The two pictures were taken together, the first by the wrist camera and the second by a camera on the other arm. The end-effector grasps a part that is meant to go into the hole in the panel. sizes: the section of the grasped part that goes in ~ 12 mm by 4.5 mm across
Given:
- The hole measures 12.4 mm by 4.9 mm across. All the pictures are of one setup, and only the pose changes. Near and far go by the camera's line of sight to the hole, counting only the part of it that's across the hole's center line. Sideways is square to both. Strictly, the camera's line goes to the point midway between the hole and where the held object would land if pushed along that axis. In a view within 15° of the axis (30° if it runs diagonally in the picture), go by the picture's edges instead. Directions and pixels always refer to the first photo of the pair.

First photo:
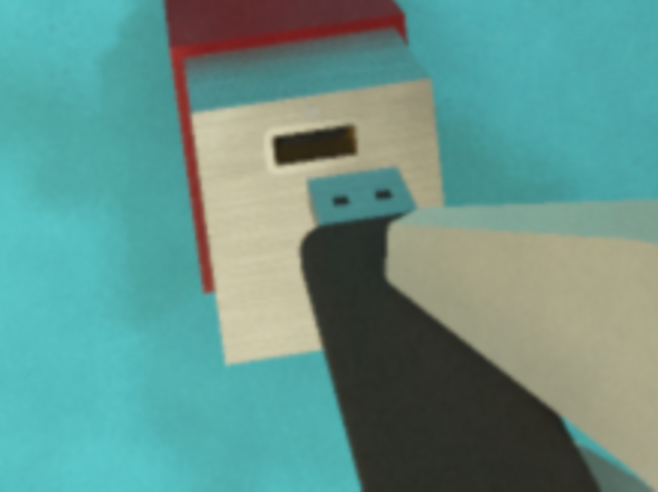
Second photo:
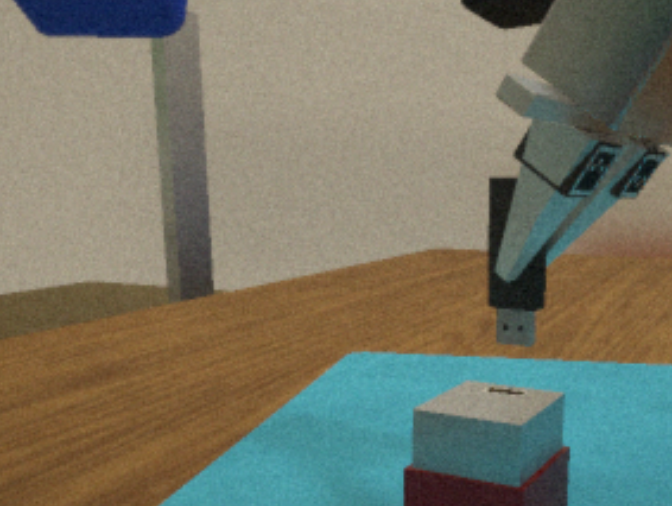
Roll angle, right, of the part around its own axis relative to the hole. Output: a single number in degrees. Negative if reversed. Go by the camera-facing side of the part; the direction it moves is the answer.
0
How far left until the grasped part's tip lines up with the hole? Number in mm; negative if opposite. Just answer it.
2.6
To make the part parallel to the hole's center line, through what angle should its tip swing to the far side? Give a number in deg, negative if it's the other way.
1
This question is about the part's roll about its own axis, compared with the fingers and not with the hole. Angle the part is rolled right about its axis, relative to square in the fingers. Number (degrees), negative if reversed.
-7
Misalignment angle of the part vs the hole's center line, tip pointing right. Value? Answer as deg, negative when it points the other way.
1
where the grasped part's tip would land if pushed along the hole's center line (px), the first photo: (326, 126)
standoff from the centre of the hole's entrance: 15.7 mm

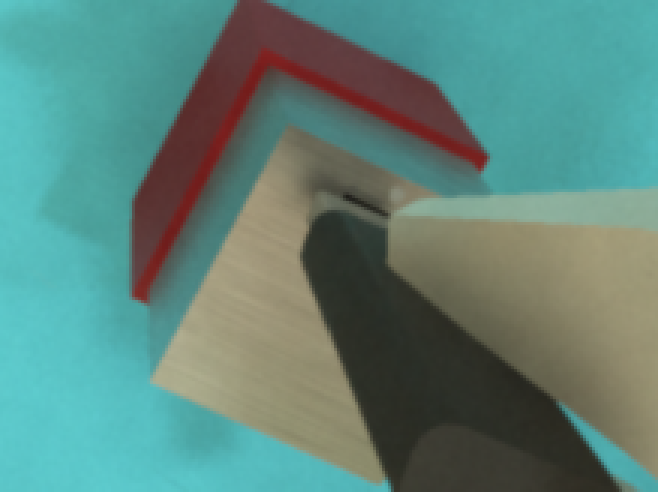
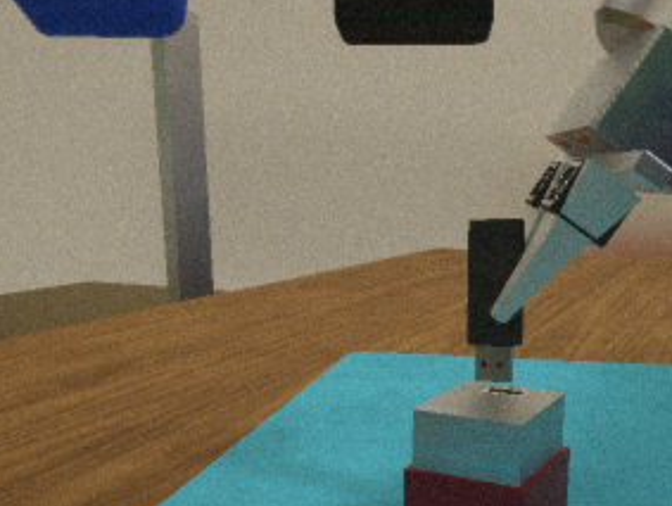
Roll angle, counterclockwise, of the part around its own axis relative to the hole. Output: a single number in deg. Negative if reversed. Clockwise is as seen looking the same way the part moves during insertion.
4
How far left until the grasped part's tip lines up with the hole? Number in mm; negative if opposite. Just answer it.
-2.5
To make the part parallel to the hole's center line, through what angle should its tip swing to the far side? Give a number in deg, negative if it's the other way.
-9
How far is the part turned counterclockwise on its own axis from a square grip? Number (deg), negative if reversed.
-24
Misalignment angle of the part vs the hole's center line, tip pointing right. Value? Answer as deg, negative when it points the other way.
-4
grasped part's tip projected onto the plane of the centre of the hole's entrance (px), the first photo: (349, 211)
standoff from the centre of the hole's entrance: 2.8 mm

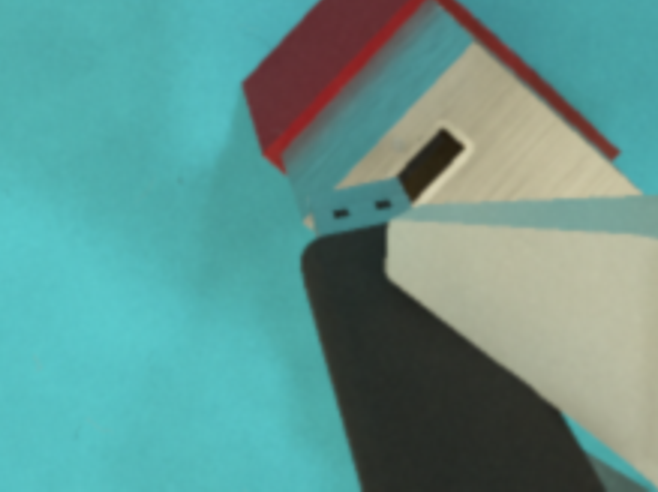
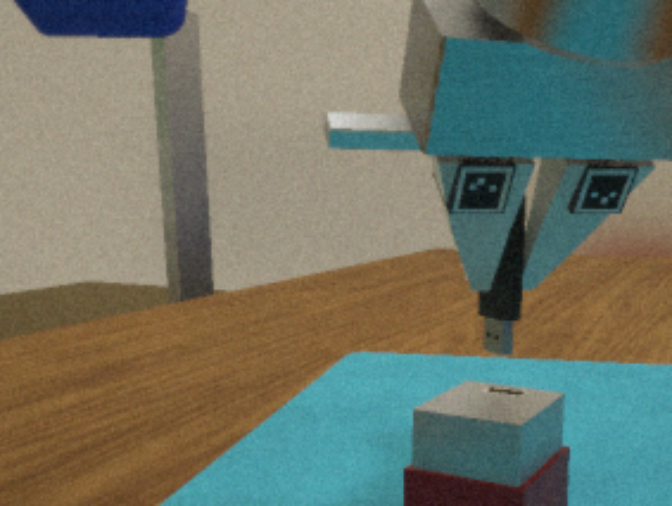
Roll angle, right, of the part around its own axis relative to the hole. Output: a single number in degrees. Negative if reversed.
36
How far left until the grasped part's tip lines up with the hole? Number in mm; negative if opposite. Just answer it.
-10.4
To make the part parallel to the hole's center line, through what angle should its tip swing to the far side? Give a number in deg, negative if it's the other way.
-1
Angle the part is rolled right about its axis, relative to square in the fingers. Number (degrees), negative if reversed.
-11
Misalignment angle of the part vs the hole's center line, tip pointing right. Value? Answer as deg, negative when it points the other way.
0
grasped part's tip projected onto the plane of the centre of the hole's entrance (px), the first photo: (336, 159)
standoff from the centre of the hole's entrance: 10.5 mm

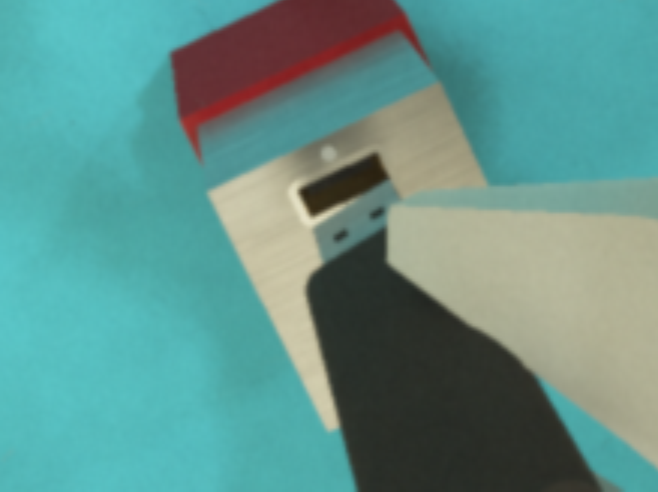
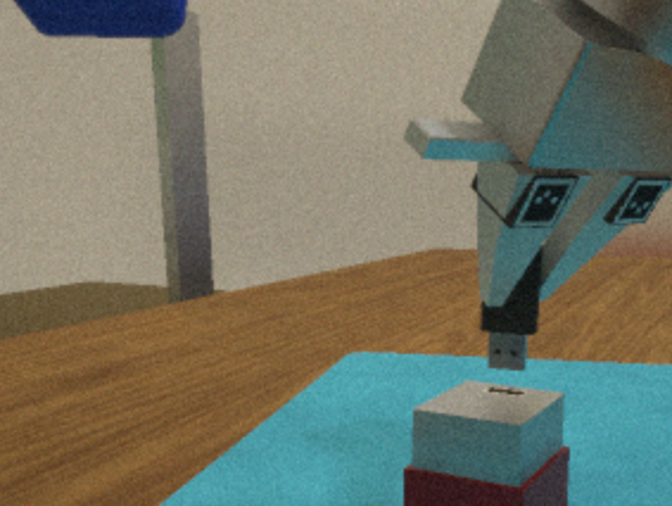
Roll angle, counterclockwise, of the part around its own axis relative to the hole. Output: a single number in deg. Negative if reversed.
6
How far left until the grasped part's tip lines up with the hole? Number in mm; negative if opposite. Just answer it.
0.2
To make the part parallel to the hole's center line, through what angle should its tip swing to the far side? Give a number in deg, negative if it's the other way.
-5
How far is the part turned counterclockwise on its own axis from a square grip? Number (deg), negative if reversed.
31
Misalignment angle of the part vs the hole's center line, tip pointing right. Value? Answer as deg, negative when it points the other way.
1
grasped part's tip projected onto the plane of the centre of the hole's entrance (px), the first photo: (344, 184)
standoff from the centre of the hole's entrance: 7.7 mm

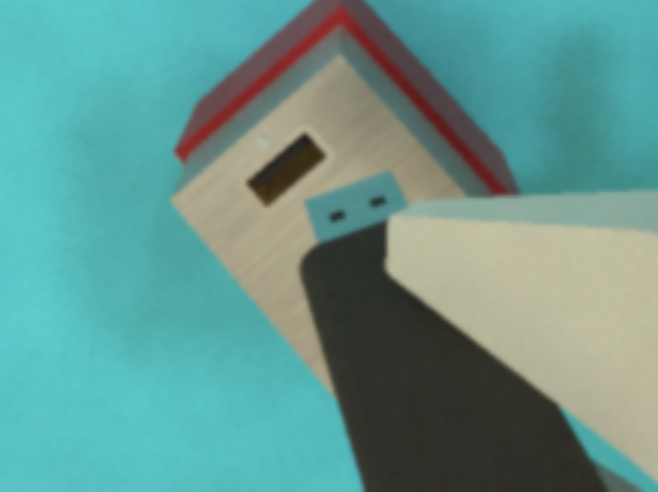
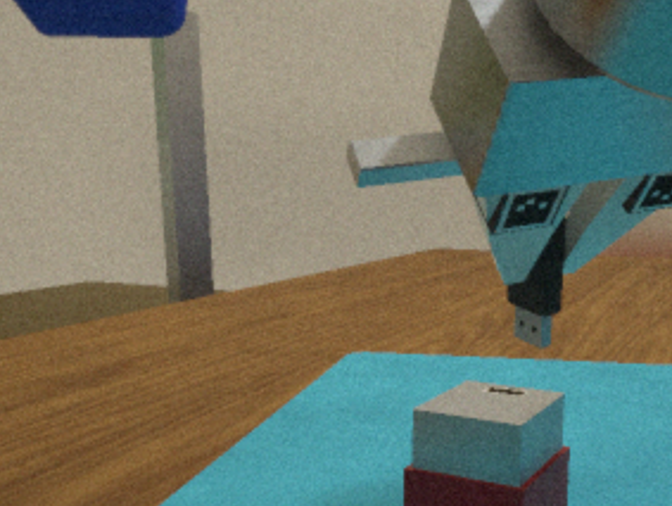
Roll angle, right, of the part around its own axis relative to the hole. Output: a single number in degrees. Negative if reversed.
24
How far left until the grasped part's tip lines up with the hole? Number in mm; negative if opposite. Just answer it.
9.2
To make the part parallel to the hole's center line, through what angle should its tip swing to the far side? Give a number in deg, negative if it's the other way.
6
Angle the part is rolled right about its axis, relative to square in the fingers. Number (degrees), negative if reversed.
-18
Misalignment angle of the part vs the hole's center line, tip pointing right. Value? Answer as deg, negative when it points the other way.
-14
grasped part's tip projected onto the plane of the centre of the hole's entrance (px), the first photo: (350, 146)
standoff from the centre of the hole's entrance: 18.6 mm

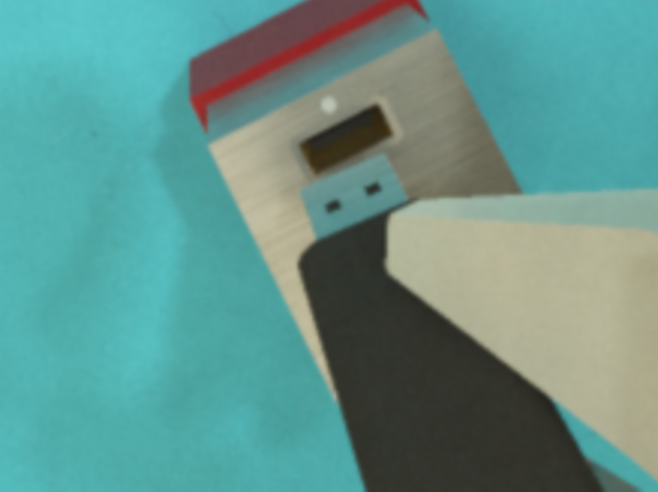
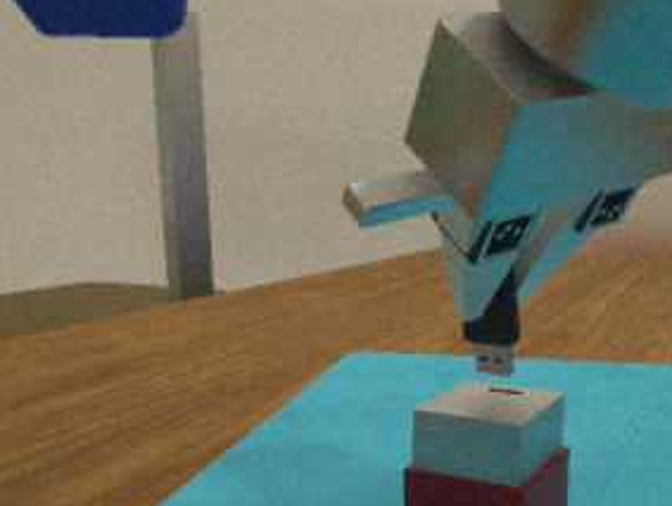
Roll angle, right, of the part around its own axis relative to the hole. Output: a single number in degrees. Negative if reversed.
3
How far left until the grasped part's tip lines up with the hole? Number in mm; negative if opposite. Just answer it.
-2.4
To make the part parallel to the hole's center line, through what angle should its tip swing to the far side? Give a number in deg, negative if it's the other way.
16
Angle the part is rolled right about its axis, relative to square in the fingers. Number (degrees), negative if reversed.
-23
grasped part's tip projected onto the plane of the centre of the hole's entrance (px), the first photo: (339, 165)
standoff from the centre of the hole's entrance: 6.8 mm
